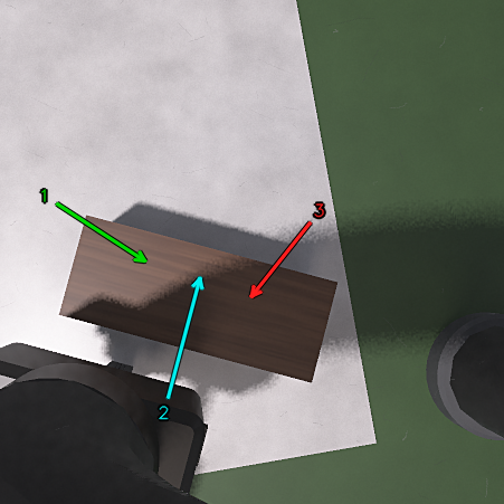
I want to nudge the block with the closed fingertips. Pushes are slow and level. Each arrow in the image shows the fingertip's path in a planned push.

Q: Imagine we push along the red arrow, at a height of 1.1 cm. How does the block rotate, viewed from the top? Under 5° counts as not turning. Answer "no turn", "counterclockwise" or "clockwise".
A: clockwise
